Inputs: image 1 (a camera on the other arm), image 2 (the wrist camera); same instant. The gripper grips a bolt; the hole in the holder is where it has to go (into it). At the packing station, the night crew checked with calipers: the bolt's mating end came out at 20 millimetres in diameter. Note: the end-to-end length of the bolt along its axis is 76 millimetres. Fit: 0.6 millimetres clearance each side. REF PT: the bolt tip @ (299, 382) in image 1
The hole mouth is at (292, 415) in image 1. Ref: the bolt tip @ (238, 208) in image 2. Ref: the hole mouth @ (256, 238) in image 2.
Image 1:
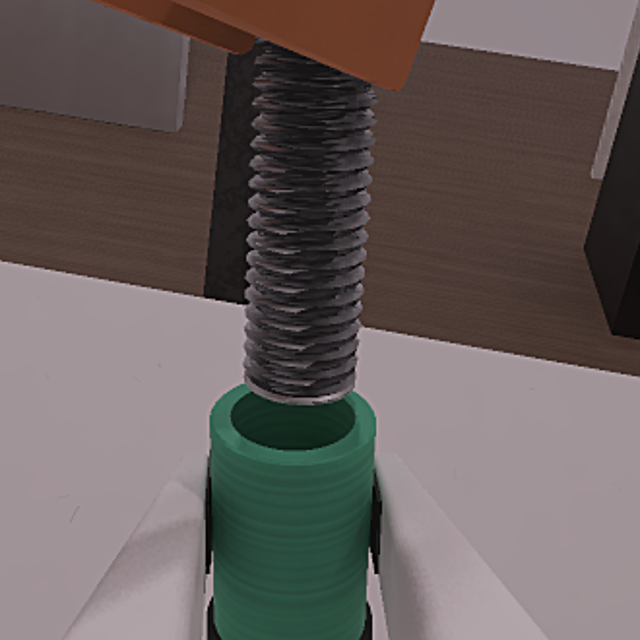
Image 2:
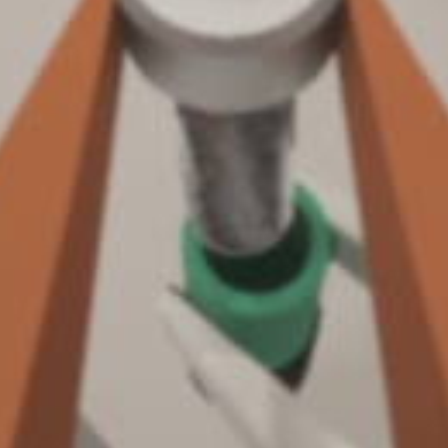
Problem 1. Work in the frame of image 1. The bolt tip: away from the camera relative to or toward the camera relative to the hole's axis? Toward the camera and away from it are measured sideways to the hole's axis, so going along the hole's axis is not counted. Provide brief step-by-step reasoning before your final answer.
Image 1: tip at (299, 382), hole at (292, 415)
Image 2: tip at (238, 208), hole at (256, 238)
Let g be the gap along the axis, d the offset away from image 1's camera, and s the offset to the right in image 1
s ≈ 1.0 mm
In image 1 it looks 5.7 mm out along the axis: 0.85 g + 0.53 d = 5.7
In image 2 it looks -3.6 mm across the axis (right is positive): -0.77 d + 0.63 s = -3.6
Solving: g = 3.3 mm, d = 5.5 mm
Final answer: away
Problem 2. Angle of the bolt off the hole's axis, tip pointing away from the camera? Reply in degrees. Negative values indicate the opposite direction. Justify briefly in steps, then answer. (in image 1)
Tip at (299, 382)
50 mm back along its center line: (315, 92)
If it were straight, that would be at (304, 97)
The difference has a component of 5.7 px away from the camera
At about 1.57 px/mm, that's 5.7 / 1.57 = 3.6 mm
Its back end leans asin(3.6 / 50) = 4° that way, so its tip points toward the camera
Final answer: -4
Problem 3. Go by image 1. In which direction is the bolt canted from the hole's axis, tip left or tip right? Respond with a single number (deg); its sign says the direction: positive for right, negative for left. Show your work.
Tip at (299, 382)
50 mm back along its center line: (315, 92)
If it were straight, that would be at (304, 97)
The difference has a component of 10.8 px right
At about 6.5 px/mm, that's 10.8 / 6.5 = 1.7 mm
Its back end leans asin(1.7 / 50) = 2° that way, so its tip points left
Final answer: -2
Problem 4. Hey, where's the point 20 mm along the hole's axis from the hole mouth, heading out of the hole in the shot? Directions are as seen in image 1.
(294, 309)
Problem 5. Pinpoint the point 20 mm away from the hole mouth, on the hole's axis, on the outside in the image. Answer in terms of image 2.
(259, 197)
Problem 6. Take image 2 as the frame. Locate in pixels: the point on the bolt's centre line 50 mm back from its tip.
(233, 59)
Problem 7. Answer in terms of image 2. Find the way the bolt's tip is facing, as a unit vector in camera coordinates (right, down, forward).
[0.03, 0.63, 0.77]
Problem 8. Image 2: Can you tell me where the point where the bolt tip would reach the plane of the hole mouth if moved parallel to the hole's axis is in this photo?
(238, 215)
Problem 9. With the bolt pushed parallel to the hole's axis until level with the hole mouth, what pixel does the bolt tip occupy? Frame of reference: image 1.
(298, 398)
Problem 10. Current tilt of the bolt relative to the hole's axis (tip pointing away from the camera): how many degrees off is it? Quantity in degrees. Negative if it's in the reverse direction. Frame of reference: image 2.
-4
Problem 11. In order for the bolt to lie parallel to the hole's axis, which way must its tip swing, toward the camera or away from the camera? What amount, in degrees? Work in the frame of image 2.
away, 4°
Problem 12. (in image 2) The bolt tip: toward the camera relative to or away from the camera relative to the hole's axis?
away
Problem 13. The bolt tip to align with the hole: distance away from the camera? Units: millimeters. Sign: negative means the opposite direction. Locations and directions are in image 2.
-4.3
